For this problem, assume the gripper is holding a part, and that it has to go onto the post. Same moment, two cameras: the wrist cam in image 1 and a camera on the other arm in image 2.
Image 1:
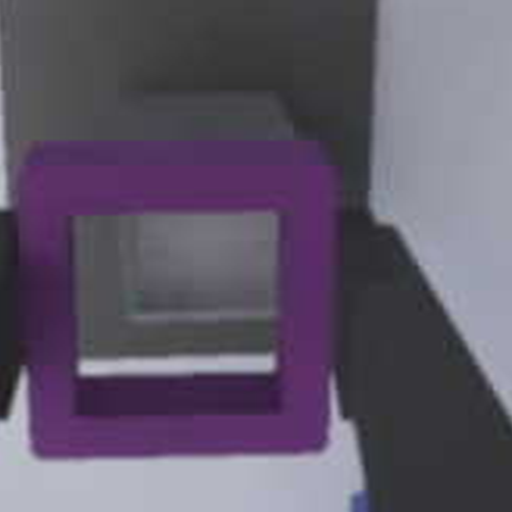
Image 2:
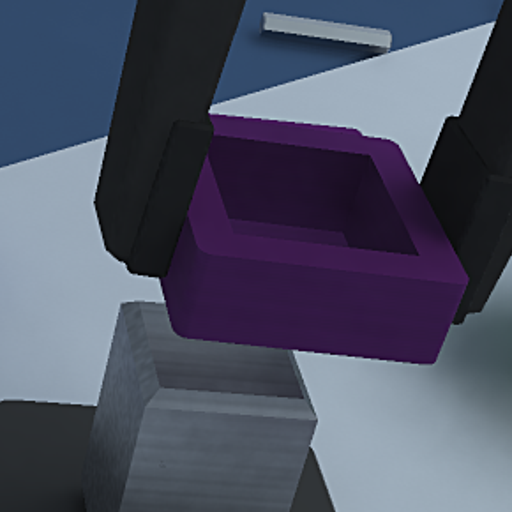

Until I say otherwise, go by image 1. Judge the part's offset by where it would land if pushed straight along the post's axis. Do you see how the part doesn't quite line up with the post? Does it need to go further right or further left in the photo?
It needs to go further right.
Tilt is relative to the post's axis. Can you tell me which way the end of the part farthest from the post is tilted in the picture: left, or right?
Left
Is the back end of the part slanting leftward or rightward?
It slants leftward.
